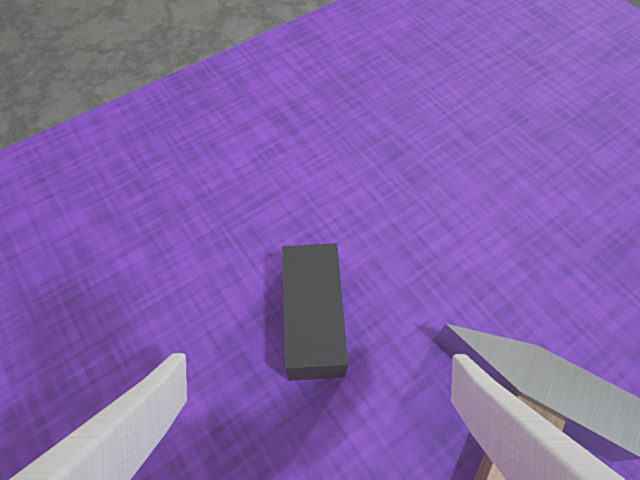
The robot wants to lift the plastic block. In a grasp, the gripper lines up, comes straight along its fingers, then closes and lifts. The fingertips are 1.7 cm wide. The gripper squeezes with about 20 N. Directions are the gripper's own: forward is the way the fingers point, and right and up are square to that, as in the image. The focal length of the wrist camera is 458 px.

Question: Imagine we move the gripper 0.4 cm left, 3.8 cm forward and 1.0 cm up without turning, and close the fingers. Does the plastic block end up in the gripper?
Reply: No.

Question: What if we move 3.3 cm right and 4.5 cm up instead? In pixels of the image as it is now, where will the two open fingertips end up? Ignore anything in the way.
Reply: [282, 248] and [556, 249]

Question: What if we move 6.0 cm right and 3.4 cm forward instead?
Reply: [354, 344] and [572, 345]

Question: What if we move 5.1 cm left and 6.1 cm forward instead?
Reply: [115, 325] and [307, 325]

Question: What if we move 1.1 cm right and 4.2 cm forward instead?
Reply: [239, 338] and [449, 339]

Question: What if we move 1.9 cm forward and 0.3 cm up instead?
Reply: [200, 348] and [437, 349]

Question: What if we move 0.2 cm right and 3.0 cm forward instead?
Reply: [211, 347] and [434, 348]
